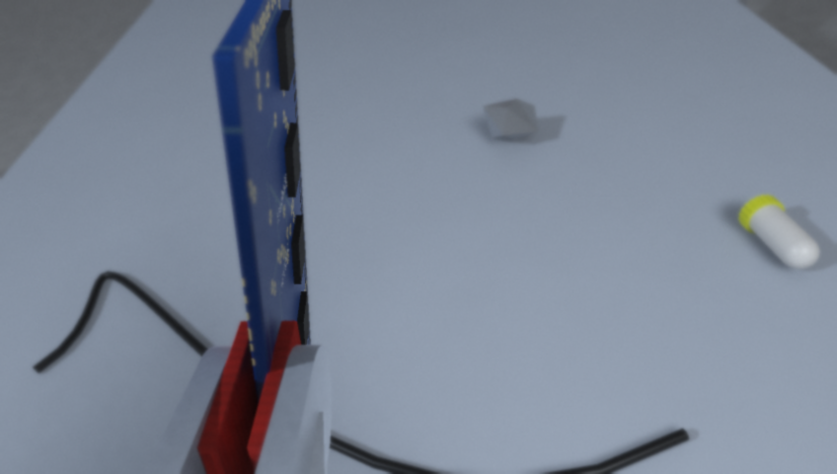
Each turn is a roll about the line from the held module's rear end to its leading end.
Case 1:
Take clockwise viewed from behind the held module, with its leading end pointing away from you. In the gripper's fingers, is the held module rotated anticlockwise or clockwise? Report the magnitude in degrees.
Clockwise, 4°
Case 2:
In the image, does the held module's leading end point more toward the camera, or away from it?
Away
